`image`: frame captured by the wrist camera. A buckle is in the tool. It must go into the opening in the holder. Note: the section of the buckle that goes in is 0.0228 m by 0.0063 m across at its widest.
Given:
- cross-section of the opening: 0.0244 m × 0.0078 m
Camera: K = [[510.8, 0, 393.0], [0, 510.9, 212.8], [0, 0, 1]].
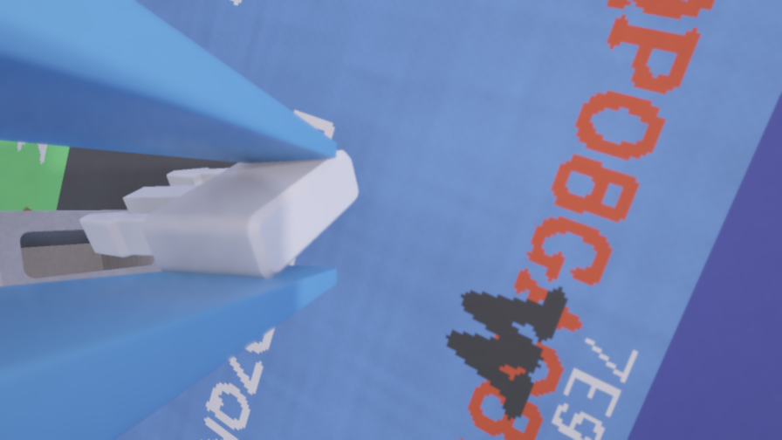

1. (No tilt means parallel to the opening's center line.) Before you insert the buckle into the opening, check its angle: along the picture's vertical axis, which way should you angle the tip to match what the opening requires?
Down
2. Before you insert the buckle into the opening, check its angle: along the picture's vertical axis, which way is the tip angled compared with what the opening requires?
Up
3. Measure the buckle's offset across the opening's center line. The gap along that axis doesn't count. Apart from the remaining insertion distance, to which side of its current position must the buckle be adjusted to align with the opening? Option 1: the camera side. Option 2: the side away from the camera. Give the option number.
1
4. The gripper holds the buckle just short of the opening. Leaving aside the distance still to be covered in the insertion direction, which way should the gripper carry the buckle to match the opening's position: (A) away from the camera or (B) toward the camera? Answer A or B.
B
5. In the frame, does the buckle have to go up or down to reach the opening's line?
It has to go down in the frame.
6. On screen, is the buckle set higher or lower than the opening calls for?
higher
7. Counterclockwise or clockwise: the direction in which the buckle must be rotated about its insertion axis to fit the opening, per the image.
clockwise
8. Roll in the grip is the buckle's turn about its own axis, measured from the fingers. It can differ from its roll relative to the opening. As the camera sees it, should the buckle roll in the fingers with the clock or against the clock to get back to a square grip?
with the clock
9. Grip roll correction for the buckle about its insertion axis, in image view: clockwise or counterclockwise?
clockwise
